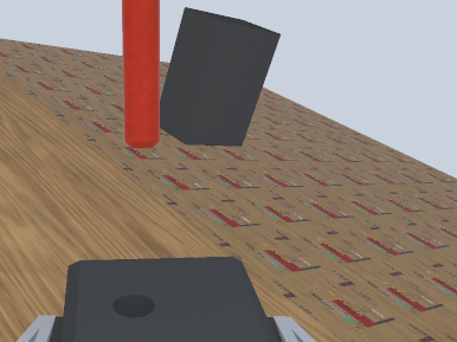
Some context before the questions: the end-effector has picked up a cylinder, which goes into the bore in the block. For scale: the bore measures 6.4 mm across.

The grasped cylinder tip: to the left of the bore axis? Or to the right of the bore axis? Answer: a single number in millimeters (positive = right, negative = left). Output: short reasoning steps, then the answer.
Leading end at (142, 148), bore at (133, 305)
Gap along the axis ≈ 24.5 mm
Pushed straight in, it lands at (141, 309)
Its miss has a component of 7.5 px right
Scale that way ≈ 6.7 px/mm
Offset = 7.5 / 6.7 = 1.1 mm
Answer: 1.1
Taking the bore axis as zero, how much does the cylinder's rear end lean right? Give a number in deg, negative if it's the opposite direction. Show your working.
Leading end at (142, 148)
10 mm back along its center line: (141, 64)
If it were straight, that would be at (142, 65)
The difference has a component of 1.1 px left
At about 8.28 px/mm, that's 1.1 / 8.28 = 0.1 mm
Its rear end leans asin(0.1 / 10) = 1° that way, so its leading end points right
Answer: -1
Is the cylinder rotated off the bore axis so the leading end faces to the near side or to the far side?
Near side
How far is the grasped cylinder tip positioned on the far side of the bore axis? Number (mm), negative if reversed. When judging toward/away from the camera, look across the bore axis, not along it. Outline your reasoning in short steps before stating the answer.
Leading end at (142, 148), bore at (133, 305)
Gap along the axis ≈ 24.5 mm
Pushed straight in, it lands at (141, 309)
Its miss has a component of 3.4 px to the near side
Scale that way ≈ 3.68 px/mm
Offset = 3.4 / 3.68 = 0.9 mm
Answer: -0.9
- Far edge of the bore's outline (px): (133, 294)
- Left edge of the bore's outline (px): (112, 305)
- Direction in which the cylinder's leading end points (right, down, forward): [0.01, 0.97, 0.24]
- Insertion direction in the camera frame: [-0.01, 0.87, 0.50]
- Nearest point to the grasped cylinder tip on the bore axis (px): (133, 145)
